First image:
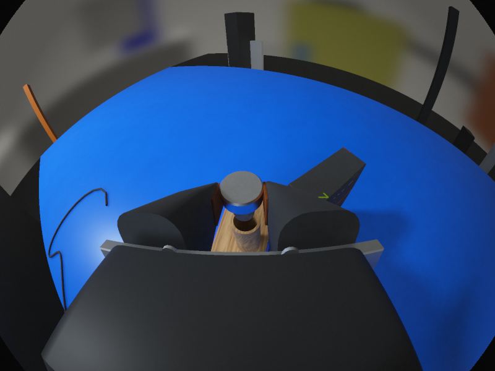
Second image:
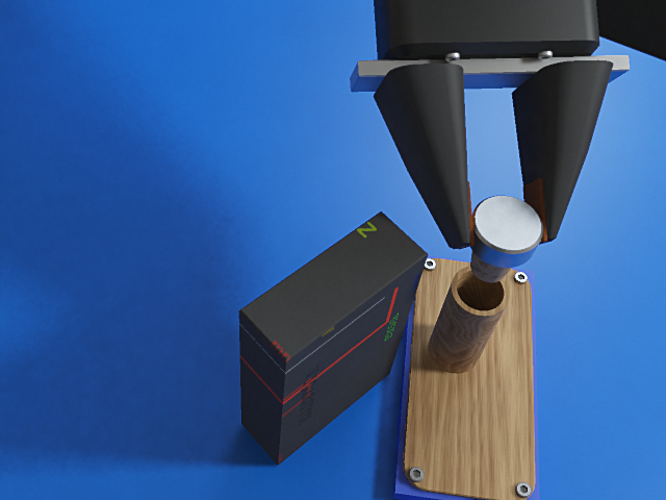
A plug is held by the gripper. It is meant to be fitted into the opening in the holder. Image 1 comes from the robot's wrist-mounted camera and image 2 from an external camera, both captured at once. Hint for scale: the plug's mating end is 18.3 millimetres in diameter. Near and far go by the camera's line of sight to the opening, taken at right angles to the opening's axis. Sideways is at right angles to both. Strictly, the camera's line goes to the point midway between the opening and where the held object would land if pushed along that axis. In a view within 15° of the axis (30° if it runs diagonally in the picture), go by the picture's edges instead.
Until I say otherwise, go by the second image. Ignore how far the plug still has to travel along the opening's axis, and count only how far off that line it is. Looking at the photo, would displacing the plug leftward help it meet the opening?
No
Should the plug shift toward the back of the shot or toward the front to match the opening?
Toward the front
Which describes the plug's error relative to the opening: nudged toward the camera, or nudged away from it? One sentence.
It's nudged away from the camera.
